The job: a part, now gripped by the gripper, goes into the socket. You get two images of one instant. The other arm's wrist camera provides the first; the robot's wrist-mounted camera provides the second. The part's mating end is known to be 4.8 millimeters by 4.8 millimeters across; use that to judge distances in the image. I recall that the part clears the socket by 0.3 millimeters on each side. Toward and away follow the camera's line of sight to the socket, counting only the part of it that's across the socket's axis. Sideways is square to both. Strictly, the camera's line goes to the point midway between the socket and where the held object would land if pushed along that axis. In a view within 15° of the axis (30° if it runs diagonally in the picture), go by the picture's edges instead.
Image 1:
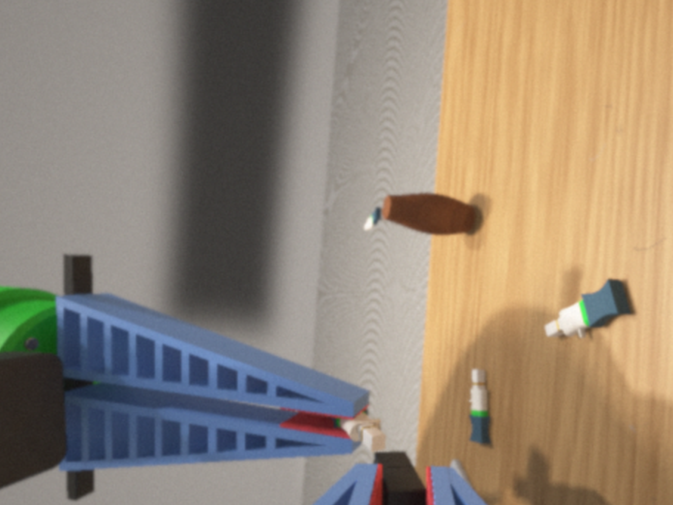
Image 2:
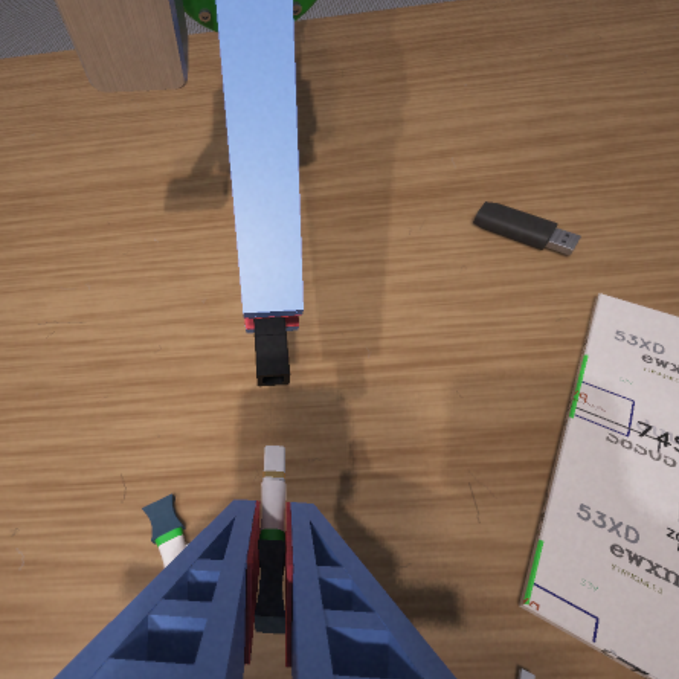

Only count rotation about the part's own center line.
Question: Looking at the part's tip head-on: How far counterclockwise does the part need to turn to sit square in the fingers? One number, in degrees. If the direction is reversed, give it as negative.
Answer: 0
